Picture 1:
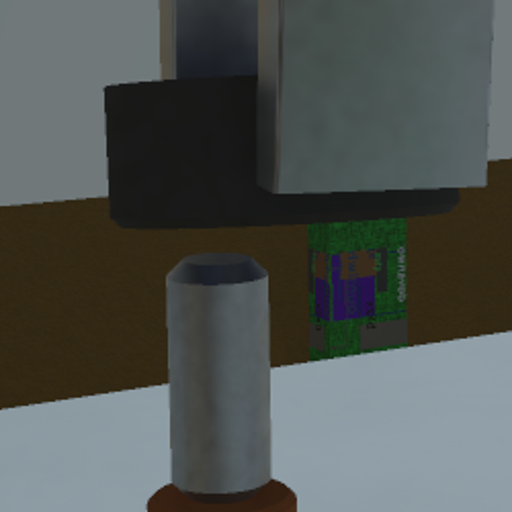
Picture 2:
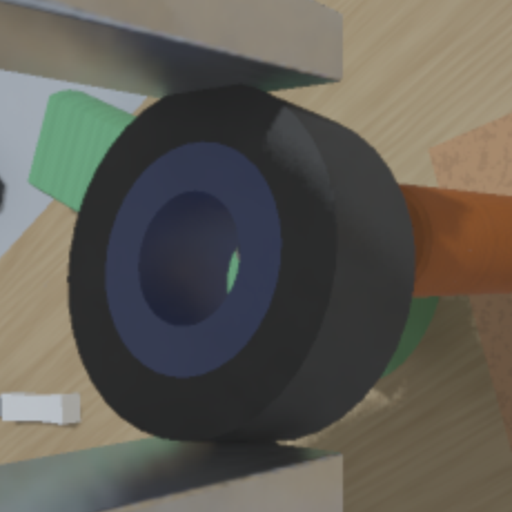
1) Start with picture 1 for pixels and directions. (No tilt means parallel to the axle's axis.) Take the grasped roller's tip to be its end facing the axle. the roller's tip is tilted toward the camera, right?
yes
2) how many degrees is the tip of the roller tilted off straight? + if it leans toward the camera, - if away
+8°
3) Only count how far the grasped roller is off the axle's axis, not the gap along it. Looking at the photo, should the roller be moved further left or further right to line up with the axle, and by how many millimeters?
Further left, 5.8 mm
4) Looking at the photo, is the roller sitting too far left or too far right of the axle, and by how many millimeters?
Too far right, 5.8 mm
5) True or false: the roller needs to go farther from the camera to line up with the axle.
True
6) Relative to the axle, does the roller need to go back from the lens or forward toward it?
Back from the lens, 2.4 mm.
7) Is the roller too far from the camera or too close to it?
Too close to the camera, by 2.4 mm.
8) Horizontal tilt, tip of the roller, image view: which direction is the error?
Right
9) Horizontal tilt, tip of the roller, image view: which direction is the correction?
Left
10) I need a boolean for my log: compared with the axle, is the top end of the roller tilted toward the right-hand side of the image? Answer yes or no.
no
